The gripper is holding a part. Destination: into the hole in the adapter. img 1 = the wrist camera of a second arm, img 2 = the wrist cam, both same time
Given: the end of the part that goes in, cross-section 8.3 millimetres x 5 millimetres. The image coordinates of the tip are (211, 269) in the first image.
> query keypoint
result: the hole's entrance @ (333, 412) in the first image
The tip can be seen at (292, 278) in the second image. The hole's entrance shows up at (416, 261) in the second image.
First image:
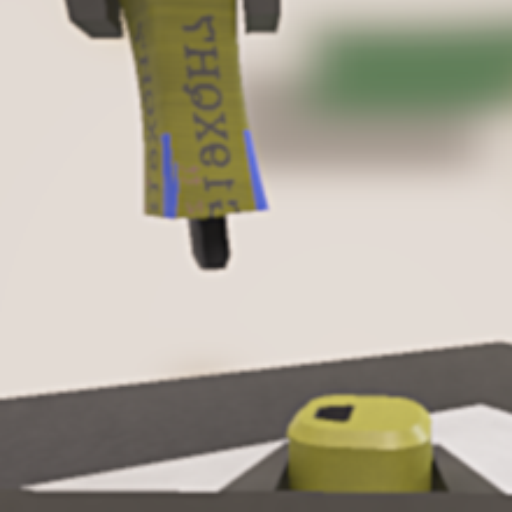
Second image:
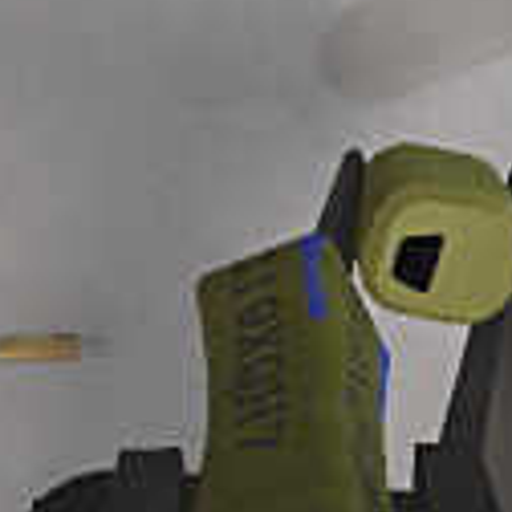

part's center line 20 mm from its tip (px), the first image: (196, 145)
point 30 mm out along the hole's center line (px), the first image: (331, 228)
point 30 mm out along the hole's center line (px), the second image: (465, 391)
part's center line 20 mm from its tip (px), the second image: (295, 390)
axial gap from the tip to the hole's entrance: 22.9 mm
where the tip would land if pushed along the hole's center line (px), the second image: (279, 193)
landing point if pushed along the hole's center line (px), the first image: (219, 397)
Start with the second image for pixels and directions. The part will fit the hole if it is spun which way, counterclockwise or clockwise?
clockwise
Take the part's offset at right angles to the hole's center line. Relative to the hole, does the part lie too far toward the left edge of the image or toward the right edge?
It lies too far toward the left edge.
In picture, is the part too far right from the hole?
No
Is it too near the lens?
Yes
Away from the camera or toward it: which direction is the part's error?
Toward the camera.
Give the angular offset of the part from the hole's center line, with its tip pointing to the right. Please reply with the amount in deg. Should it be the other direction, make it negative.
4.0
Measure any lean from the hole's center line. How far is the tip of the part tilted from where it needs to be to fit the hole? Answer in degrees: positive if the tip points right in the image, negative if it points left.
+4.0°
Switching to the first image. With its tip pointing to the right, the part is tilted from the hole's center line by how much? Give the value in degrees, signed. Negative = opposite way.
3.4
